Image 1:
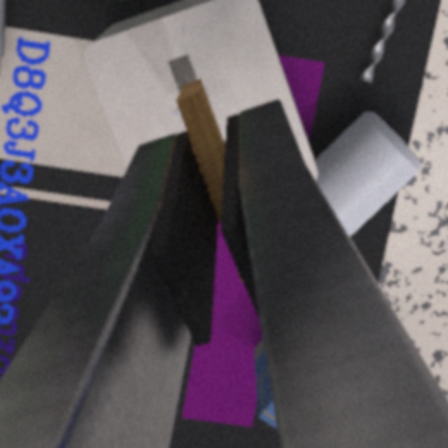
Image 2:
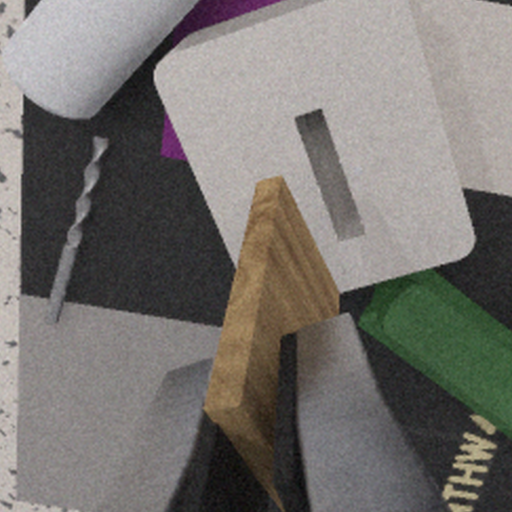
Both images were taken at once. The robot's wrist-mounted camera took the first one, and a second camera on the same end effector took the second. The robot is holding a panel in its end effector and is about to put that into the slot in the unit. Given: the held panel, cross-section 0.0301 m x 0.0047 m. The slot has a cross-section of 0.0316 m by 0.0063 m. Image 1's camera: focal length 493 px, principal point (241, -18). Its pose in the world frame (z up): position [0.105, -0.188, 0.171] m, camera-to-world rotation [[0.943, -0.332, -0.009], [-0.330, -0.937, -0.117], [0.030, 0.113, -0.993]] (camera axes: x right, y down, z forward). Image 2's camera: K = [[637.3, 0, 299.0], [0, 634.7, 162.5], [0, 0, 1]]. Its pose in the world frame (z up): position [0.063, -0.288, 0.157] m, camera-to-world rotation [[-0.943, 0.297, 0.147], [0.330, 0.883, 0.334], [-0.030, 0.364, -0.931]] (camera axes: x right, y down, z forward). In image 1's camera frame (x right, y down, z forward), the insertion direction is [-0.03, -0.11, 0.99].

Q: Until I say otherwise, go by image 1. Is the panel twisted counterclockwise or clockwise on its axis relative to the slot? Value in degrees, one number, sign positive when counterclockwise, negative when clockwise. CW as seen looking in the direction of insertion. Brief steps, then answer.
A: Across its leading end, its midline runs from (204, 142) to (221, 134)
Matched to the slot, that would run from (203, 142) to (221, 135)
So it's rolled about 1° counterclockwise
Answer: 1
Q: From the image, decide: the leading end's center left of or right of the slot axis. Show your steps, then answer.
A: Leading end at (212, 138), slot at (195, 106)
Gap along the axis ≈ 26.1 mm
Pushed straight in, it lands at (215, 101)
Its miss has a component of 18.7 px right
Scale that way ≈ 3.31 px/mm
Offset = 18.7 / 3.31 = 5.6 mm
Answer: right
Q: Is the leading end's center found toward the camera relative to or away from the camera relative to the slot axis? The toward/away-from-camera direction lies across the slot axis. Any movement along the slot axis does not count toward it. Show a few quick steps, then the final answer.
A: Image 1: leading end at (212, 138), slot at (195, 106)
Image 2: leading end at (300, 239), slot at (330, 178)
Let g be the gap along the axis, d the offset away from image 1's camera, and s the offset to the right in image 1
s ≈ 5.6 mm
In image 1 it looks 7.1 mm out along the axis: 0.36 g + 0.93 d - 0.05 s = 7.1
In image 2 it looks 11.0 mm out along the axis: 0.39 g - 0.91 d - 0.16 s = 11.0
Solving: g = 25.8 mm, d = -2.0 mm
Answer: toward
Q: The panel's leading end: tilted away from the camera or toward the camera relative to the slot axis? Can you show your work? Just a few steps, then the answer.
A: If it were straight, the panel would be seen about 24° from end-on
It's seen about 9° from end-on
Its back end leans 24 - 9 = 15° toward the camera, so its leading end points away from the camera
Answer: away
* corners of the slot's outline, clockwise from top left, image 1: (167, 61), (187, 54), (223, 149), (203, 156)
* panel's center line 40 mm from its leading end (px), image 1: (220, 178)
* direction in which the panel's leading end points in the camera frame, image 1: [-0.09, 0.14, 0.99]
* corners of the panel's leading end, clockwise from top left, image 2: (256, 180), (282, 174), (339, 291), (316, 296)
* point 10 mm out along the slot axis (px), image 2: (331, 197)
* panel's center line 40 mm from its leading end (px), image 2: (274, 445)
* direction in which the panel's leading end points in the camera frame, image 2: [0.09, -0.59, 0.80]
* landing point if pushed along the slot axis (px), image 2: (304, 183)
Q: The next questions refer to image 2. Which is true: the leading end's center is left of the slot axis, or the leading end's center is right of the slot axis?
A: left
